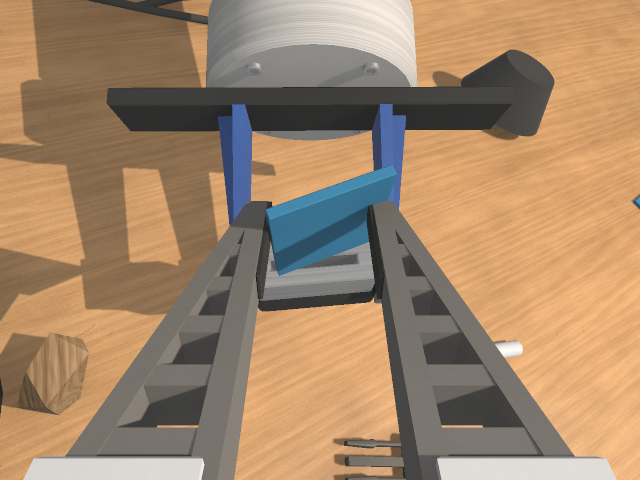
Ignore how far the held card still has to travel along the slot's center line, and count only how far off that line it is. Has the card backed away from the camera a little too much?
No
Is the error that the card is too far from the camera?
No
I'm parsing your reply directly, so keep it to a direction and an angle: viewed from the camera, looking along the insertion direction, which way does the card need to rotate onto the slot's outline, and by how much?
clockwise 17°
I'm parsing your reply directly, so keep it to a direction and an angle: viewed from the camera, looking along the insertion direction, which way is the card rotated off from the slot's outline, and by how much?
counterclockwise 17°
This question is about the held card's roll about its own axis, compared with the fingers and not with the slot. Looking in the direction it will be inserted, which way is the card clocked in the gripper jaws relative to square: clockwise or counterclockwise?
Counterclockwise
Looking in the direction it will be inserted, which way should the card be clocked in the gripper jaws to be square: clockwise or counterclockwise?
Clockwise
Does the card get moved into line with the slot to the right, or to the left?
left
